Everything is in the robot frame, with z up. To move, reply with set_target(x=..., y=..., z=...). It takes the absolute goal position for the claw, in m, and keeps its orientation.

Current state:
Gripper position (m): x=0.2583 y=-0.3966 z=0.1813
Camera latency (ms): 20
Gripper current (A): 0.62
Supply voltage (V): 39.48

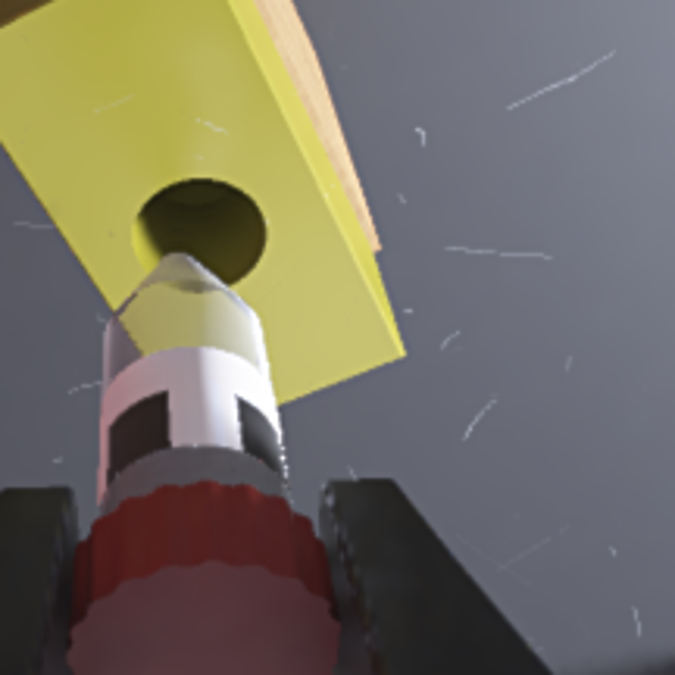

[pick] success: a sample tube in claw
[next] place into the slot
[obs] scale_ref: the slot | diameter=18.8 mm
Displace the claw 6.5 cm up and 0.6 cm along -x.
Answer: set_target(x=0.2523, y=-0.3966, z=0.2463)

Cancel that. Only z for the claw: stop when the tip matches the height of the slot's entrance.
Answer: set_target(x=0.2583, y=-0.3966, z=0.1697)
